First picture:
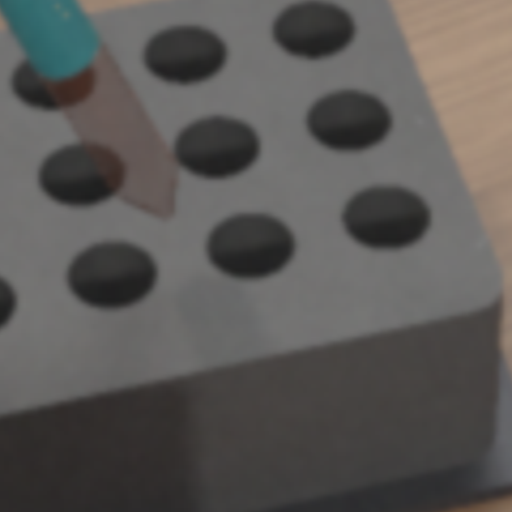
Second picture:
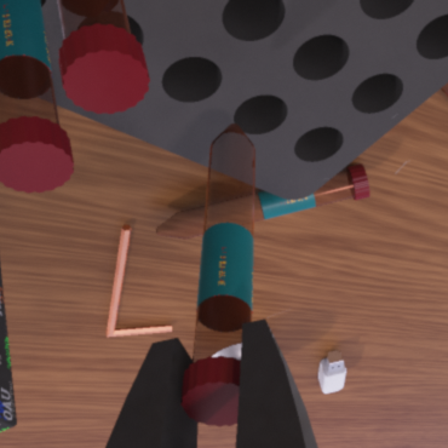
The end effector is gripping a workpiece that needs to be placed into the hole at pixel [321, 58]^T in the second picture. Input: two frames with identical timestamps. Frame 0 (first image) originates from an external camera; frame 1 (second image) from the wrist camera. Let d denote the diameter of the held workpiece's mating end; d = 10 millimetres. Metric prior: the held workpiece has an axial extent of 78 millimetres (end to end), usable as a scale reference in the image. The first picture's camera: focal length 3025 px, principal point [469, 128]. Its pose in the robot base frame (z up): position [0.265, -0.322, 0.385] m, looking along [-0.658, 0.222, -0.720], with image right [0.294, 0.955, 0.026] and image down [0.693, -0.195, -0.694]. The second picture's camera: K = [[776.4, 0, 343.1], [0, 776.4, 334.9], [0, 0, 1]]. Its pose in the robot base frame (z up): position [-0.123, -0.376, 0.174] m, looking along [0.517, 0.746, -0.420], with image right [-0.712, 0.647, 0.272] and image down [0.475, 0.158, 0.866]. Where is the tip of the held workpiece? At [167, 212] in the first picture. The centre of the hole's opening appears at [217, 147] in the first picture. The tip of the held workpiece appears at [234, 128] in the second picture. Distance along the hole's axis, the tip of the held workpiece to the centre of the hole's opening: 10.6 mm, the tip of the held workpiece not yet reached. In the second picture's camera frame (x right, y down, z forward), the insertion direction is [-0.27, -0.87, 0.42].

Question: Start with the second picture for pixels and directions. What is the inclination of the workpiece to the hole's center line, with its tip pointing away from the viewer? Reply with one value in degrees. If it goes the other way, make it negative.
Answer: 17
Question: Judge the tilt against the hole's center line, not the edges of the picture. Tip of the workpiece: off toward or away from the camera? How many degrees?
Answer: Away, 17°
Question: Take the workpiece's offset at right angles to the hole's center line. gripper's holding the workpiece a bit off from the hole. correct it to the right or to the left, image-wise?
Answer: to the right
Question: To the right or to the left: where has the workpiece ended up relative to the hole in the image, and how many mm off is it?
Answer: To the left, 24.2 mm
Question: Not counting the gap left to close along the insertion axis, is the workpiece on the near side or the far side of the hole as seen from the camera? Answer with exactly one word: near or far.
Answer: far
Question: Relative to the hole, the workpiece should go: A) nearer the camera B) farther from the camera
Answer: A
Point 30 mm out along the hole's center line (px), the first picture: [210, 8]
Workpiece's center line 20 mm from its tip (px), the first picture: [116, 130]
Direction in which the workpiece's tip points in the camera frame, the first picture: [0.29, 0.61, 0.74]
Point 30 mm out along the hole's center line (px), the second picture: [357, 156]
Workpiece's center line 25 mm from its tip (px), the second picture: [230, 197]
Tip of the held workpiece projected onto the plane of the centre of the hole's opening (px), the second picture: [224, 94]
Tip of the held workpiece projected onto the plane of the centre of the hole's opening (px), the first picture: [170, 259]
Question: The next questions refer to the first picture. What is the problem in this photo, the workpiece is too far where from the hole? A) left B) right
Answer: A
